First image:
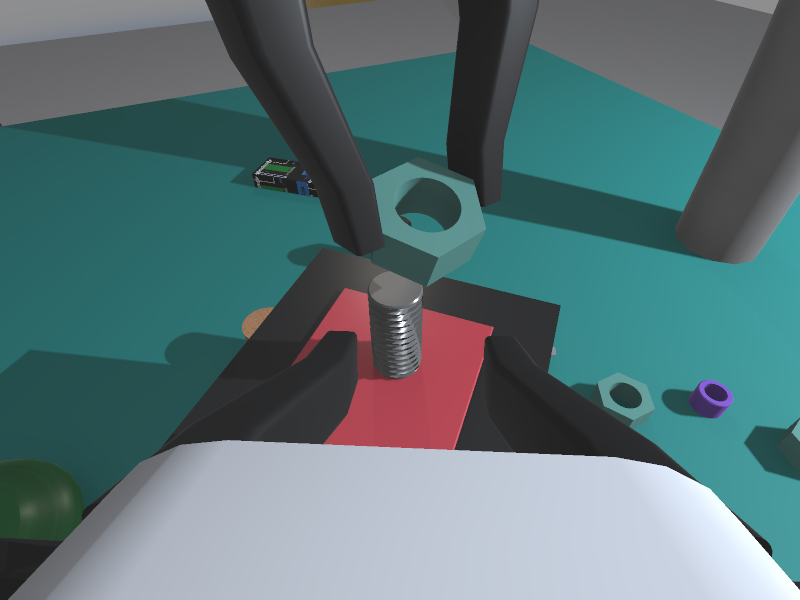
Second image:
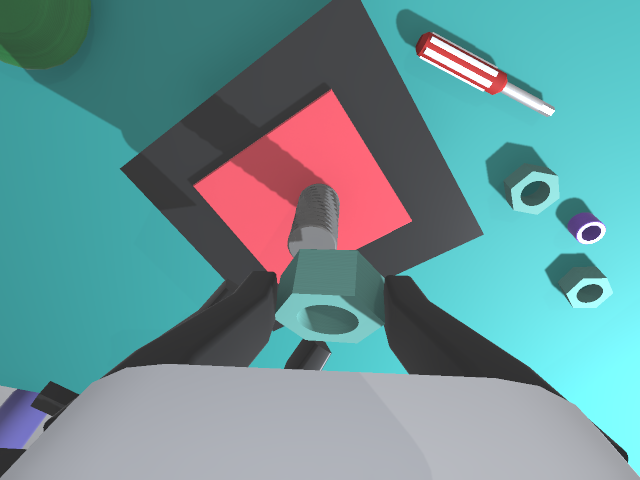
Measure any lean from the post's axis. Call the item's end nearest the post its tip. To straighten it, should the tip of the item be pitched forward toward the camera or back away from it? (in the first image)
The tip should be pitched forward toward the camera.
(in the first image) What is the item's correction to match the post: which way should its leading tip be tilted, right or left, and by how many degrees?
Right, 9.4 degrees
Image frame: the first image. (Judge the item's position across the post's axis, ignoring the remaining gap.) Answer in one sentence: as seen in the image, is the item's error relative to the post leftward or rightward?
Its error is rightward.
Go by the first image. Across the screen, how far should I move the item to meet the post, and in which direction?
7 mm to the left
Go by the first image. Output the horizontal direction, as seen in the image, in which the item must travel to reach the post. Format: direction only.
left
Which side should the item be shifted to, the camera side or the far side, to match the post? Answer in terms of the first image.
The camera side, 4 mm.
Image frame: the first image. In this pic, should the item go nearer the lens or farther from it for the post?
Nearer
